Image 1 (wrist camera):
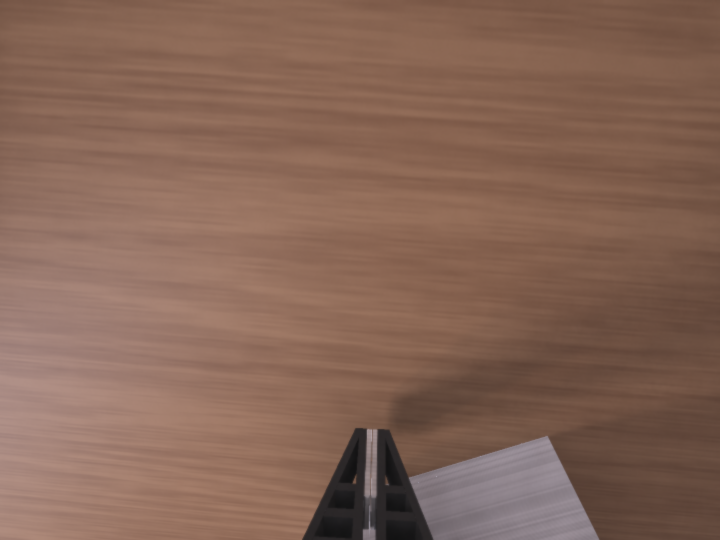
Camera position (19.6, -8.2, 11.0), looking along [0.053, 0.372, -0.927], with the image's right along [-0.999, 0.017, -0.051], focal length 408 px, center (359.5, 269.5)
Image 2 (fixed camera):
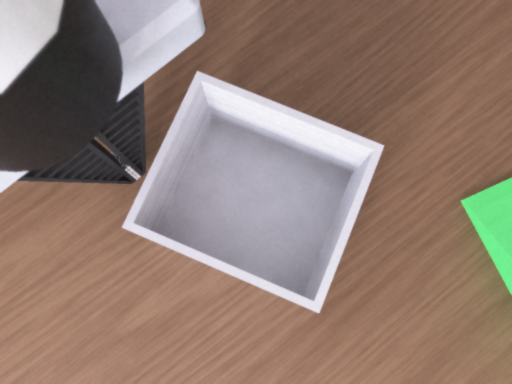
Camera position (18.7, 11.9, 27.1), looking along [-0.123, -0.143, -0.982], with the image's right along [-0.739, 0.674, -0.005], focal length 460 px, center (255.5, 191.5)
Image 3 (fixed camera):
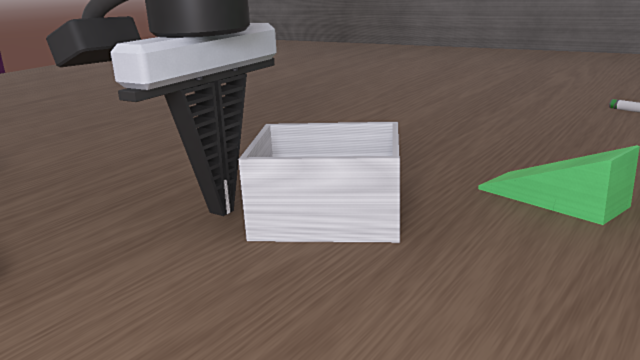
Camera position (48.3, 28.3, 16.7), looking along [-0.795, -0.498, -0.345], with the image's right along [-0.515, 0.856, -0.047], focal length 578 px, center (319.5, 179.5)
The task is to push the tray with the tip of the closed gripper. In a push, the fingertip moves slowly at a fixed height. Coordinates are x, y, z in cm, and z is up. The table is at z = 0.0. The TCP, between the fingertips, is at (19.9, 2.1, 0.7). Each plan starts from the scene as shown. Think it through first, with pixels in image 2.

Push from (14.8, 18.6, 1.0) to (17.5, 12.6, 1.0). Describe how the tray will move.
Center of mass: (255, 198)
Path: (393, 323) to (282, 276)
Looking along the push, its line passes 3.3 cm left of the center of mass.
Pushing on the left turns it clockwise.
Answer: It slides, and turns clockwise by about 20° (seen from above).

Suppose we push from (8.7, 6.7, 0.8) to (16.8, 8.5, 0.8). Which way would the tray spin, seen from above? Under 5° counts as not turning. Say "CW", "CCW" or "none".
Center of mass: (255, 198)
Path: (321, 102) to (243, 214)
Looking along the push, its line passes 0.2 cm right of the center of mass.
That leaves almost no lever to turn it.
Answer: none

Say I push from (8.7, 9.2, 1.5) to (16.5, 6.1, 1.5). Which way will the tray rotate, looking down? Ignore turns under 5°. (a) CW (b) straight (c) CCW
Center of mass: (255, 198)
Path: (353, 127) to (218, 178)
Looking along the push, its line passes 2.0 cm right of the center of mass.
Pushing on the right turns it counterclockwise.
Answer: c

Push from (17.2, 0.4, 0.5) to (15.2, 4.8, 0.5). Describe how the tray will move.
Center of mass: (255, 198)
Path: (149, 120) to (222, 150)
Looking along the push, its line passes 2.2 cm left of the center of mass.
Pushing on the left turns it clockwise.
Answer: It slides, and turns clockwise by about 20° (seen from above).

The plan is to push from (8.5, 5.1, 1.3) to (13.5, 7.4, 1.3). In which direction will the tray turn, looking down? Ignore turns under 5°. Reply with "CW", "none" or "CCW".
Center of mass: (255, 198)
Path: (307, 77) to (271, 160)
Looking along the push, its line passes 0.1 cm right of the center of mass.
That leaves almost no lever to turn it.
Answer: none
